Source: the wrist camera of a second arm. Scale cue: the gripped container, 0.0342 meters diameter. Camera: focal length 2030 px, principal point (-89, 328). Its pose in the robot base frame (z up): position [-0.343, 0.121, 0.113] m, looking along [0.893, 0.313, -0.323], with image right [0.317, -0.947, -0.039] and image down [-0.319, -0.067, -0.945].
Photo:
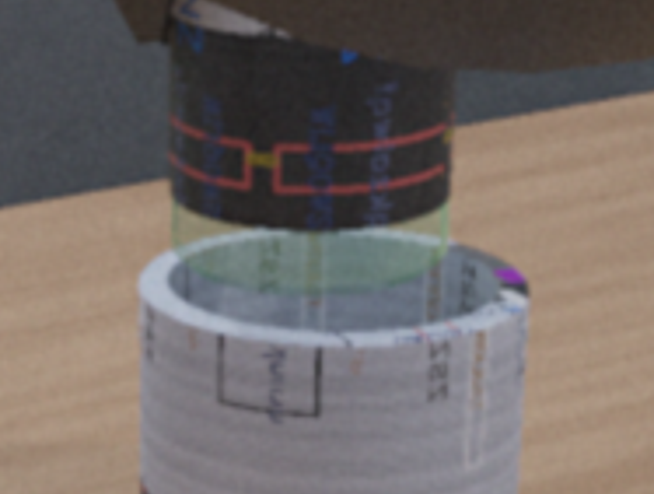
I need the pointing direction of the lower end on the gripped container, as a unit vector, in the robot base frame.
[0.03, 0.00, -1.00]
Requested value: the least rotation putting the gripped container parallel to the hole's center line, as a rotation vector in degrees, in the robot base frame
[0, 2, 0]
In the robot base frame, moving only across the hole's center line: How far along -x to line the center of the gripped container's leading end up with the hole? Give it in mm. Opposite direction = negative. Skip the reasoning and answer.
-1.4
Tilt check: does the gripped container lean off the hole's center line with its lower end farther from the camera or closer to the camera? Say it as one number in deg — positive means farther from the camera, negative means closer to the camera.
2
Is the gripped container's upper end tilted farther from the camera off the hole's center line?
No
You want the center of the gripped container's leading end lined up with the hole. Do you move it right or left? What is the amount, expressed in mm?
3.0 mm right
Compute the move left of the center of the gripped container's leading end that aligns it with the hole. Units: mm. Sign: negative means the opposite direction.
-3.0
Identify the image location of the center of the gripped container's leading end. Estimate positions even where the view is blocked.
(307, 256)
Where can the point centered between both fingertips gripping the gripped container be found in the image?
(305, 3)
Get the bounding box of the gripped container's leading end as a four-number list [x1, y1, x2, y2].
[186, 219, 429, 296]
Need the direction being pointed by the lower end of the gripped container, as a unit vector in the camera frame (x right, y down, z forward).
[0.05, 0.94, 0.35]
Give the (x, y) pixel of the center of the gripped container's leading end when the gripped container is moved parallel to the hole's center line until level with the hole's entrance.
(306, 281)
